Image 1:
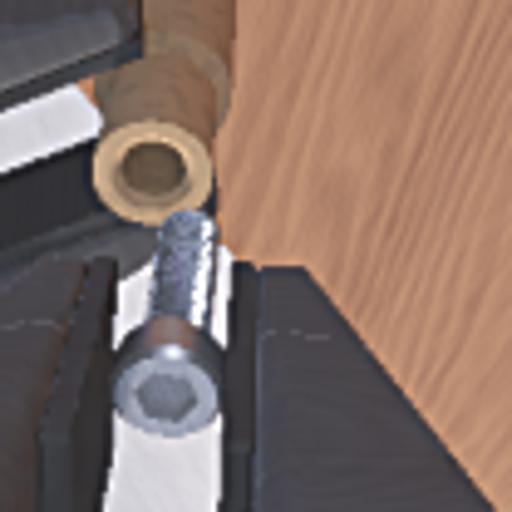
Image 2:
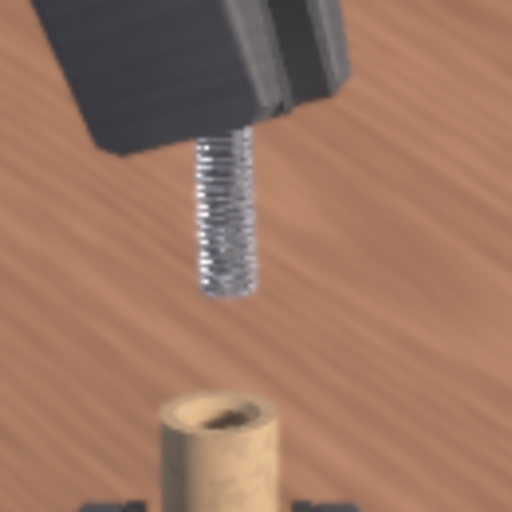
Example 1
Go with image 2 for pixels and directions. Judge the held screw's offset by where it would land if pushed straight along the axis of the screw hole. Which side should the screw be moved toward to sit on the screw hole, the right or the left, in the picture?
left
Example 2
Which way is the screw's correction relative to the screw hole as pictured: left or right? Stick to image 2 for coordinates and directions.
Left
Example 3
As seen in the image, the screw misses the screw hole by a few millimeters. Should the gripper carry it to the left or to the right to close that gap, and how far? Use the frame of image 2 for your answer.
To the left, 1.1 mm
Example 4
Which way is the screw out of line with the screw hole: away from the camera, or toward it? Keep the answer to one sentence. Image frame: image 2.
It is out of line away from the camera.
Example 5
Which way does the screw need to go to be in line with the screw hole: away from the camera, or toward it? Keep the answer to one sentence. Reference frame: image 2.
It needs to go toward the camera.
